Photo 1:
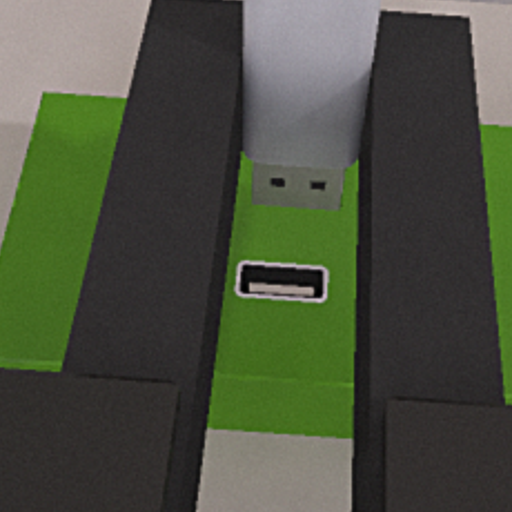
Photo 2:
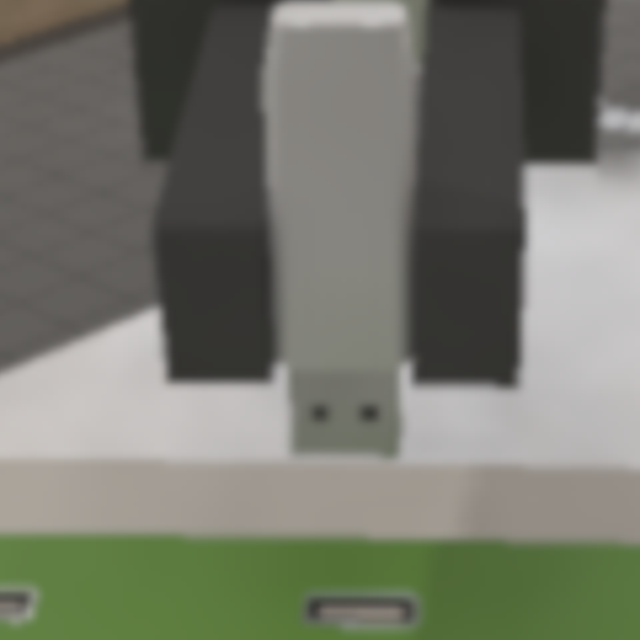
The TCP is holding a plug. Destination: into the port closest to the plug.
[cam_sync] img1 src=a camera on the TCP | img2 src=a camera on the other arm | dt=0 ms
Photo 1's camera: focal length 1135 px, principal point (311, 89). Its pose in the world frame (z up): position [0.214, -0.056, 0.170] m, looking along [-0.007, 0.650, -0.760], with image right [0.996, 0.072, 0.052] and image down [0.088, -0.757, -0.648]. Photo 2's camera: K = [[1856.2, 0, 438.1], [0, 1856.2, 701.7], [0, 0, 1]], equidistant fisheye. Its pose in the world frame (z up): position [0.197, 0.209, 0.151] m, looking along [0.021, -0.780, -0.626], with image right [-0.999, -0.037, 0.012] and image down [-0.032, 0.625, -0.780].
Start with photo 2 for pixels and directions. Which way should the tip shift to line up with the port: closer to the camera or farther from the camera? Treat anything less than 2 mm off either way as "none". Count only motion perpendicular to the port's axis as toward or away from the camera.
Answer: none
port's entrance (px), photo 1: (282, 281)
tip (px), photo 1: (296, 194)
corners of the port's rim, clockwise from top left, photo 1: (241, 263), (324, 269), (323, 299), (238, 293)
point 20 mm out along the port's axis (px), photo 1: (286, 205)
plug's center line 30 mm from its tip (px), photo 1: (308, 44)
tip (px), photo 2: (346, 447)
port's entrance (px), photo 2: (360, 610)
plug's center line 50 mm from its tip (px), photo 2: (339, 15)
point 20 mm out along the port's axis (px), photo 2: (358, 465)
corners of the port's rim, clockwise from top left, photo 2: (309, 596), (414, 598), (413, 624), (306, 622)
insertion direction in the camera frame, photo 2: [-0.01, 0.78, 0.63]
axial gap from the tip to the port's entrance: 22.4 mm
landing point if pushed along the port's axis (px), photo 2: (349, 610)
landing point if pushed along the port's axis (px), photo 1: (290, 281)
